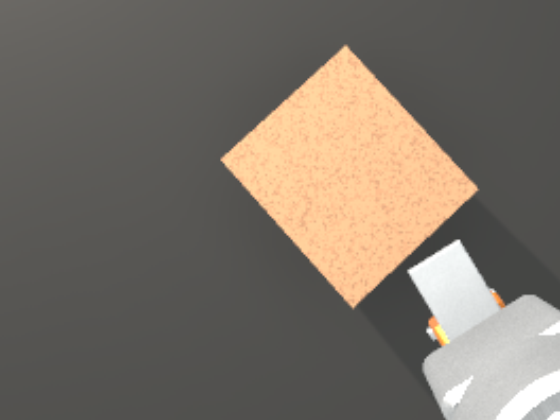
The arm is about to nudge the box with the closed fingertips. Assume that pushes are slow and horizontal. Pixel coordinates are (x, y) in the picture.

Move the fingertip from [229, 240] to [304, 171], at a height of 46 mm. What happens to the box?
It slides, and turns clockwise by about 10° (seen from above).
